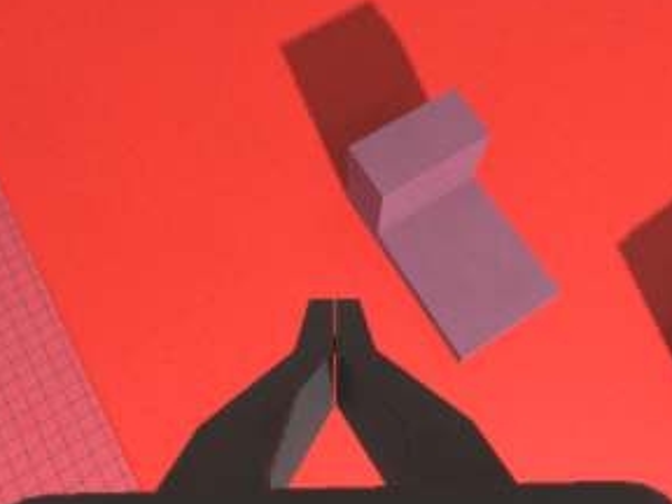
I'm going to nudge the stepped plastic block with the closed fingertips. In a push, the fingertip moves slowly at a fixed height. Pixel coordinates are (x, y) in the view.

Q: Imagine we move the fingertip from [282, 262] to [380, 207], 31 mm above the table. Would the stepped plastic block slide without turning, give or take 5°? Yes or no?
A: Yes
